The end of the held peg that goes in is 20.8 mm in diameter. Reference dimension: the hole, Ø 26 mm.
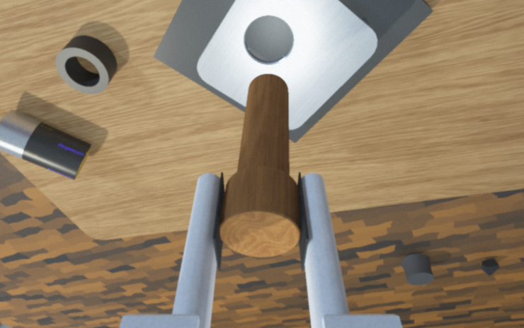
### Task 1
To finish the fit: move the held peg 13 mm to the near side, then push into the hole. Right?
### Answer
Yes. It's already straight, so go ahead.
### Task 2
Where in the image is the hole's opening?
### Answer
(268, 41)
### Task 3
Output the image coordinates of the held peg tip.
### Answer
(268, 91)
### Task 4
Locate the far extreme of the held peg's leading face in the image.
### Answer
(267, 108)
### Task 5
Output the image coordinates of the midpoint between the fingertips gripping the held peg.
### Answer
(260, 189)
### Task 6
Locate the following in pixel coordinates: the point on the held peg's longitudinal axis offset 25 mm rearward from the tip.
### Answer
(266, 121)
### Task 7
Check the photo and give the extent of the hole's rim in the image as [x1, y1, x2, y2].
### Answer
[244, 16, 292, 63]
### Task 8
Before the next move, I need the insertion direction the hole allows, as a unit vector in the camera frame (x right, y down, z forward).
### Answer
[0.05, -0.73, 0.68]
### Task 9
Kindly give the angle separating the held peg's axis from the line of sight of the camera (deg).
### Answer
32
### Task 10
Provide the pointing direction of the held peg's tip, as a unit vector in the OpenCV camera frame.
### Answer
[0.05, -0.73, 0.68]
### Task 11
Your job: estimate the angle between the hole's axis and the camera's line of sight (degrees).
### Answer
25
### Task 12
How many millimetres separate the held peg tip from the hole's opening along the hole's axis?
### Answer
28 mm
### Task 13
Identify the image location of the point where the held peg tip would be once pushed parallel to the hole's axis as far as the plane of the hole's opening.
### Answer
(270, 64)
